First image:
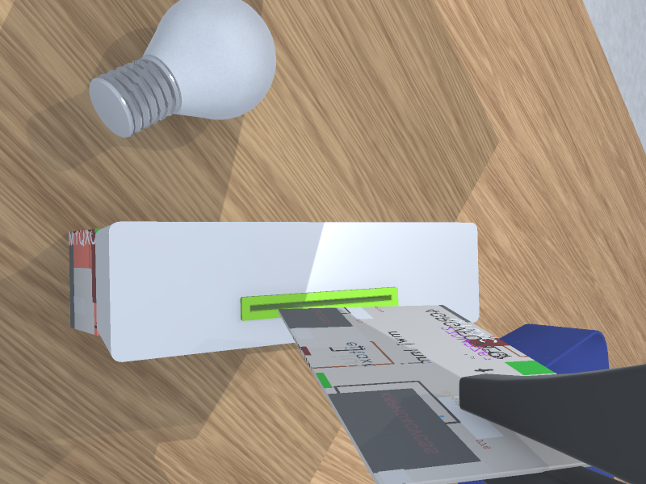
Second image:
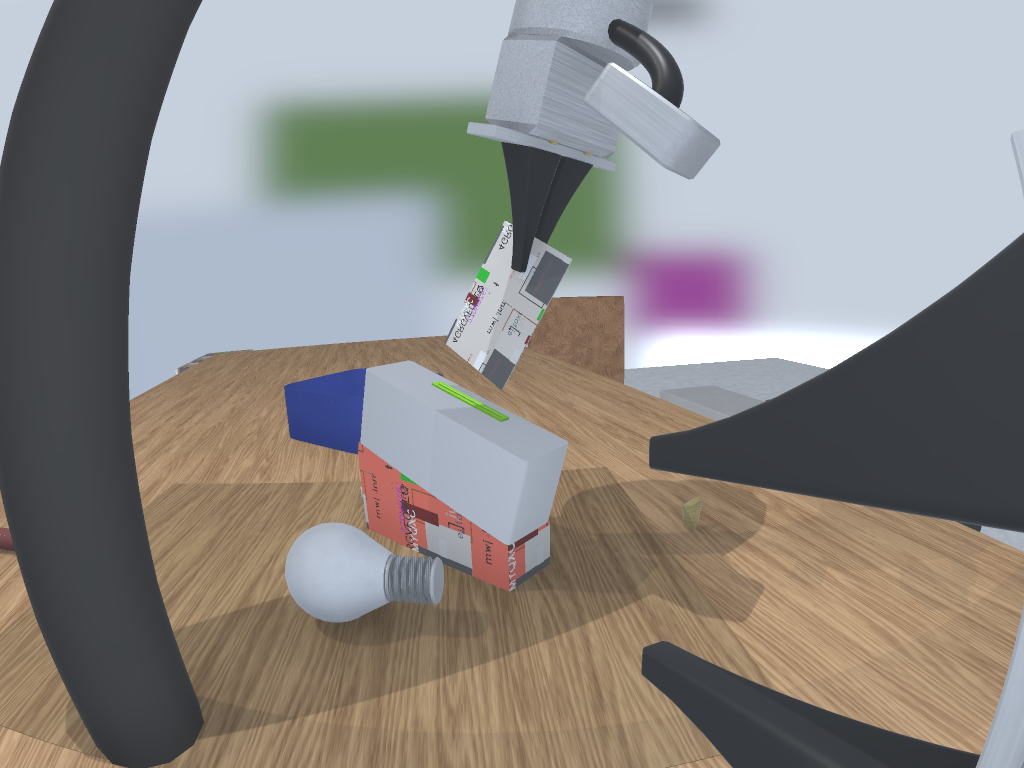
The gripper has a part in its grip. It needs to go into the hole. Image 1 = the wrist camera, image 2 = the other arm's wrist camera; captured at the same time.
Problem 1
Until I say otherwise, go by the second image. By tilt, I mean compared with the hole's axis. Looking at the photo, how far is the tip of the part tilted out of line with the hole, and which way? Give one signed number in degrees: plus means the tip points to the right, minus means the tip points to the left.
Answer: -16°

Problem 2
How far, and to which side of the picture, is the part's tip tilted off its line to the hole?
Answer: 16° to the left

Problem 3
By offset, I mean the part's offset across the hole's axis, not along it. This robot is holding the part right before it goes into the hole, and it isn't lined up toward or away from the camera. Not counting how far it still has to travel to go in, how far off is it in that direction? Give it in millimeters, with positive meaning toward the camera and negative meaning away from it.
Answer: -1.1 mm

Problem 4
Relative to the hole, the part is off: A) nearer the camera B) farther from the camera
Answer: B

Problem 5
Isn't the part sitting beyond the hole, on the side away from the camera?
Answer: Yes

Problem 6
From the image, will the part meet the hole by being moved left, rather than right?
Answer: No

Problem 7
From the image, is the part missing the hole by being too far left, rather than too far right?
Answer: Yes
